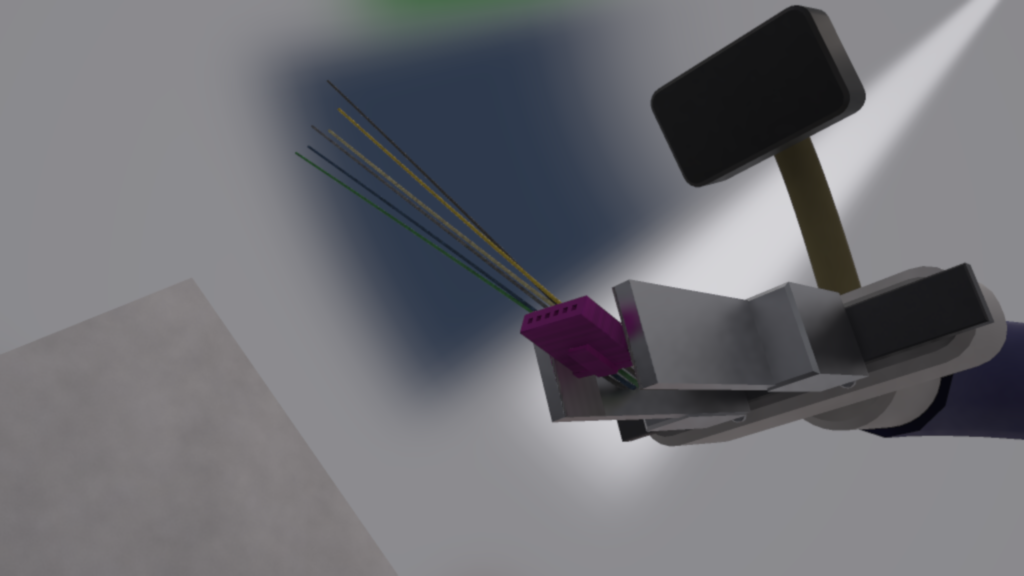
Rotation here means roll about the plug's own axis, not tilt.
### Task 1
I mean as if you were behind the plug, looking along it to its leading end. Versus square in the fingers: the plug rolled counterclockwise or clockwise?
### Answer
Counterclockwise
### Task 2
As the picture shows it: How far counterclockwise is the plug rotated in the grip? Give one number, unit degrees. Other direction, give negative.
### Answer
-9.2
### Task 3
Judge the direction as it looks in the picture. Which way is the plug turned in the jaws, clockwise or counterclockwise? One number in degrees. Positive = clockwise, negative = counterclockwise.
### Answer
9.2
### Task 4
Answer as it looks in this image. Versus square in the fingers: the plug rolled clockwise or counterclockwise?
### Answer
Clockwise
